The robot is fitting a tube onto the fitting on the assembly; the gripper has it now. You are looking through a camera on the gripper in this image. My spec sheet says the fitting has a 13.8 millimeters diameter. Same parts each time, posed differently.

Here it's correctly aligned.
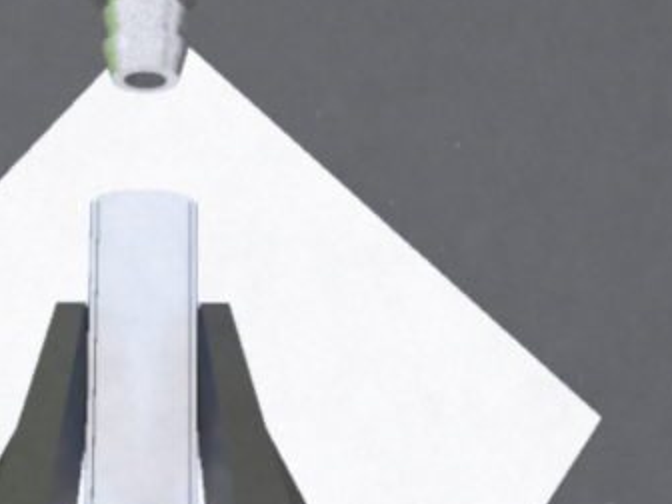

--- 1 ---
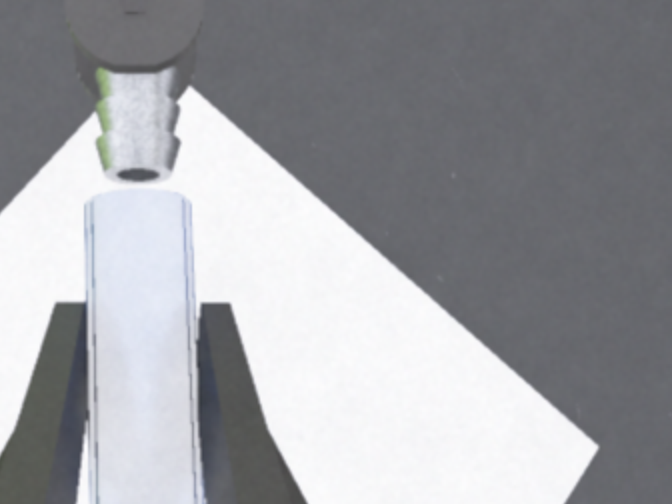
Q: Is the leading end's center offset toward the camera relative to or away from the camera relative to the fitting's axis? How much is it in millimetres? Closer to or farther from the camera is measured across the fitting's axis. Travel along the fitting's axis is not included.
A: 3.5 mm toward

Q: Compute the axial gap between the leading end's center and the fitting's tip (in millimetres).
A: 5.7

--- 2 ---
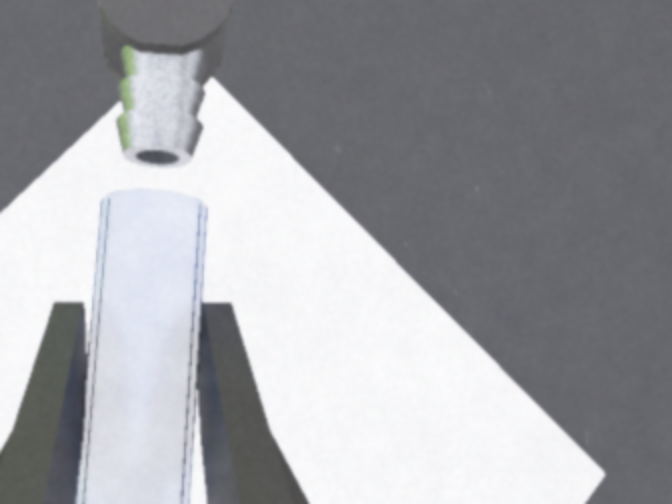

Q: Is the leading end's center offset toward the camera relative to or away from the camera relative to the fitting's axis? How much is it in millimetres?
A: 0.1 mm away

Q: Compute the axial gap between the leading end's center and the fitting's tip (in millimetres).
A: 7.5

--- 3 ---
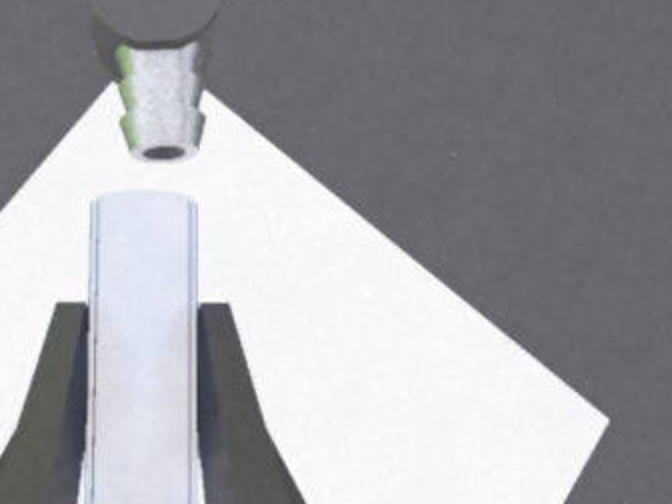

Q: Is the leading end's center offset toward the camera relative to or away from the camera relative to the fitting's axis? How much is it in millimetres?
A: 0.9 mm toward

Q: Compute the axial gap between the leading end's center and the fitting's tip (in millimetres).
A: 8.2

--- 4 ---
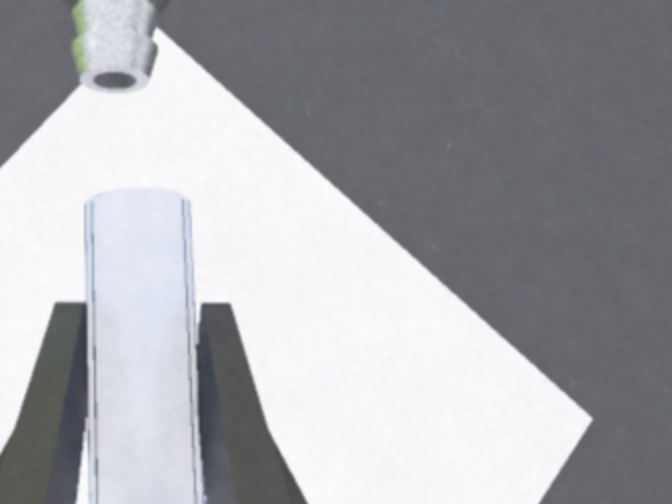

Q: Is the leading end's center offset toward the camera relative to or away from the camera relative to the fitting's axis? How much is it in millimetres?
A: 1.9 mm away

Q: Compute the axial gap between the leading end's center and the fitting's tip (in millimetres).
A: 19.3

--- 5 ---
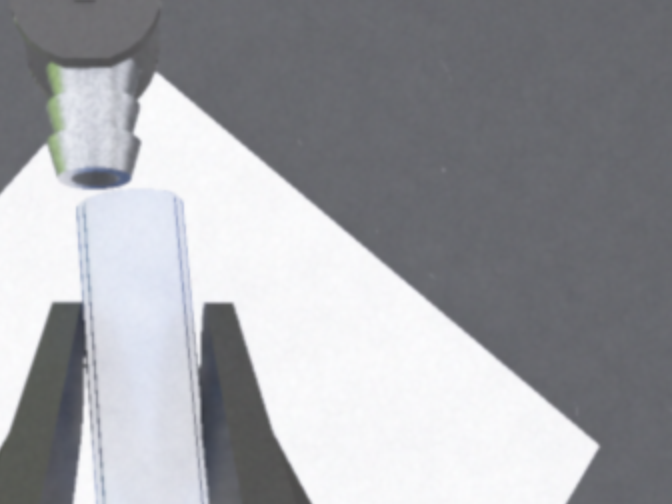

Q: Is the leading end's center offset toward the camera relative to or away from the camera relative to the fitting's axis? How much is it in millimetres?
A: 8.8 mm away

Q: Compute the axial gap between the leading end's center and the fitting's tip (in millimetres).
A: 1.2

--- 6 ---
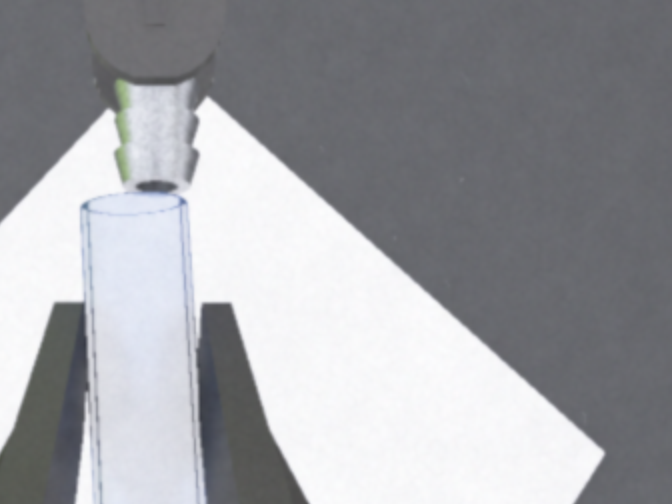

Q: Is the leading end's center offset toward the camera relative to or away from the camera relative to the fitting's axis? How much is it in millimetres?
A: 4.8 mm toward

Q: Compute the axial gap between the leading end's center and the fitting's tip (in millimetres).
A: 4.2
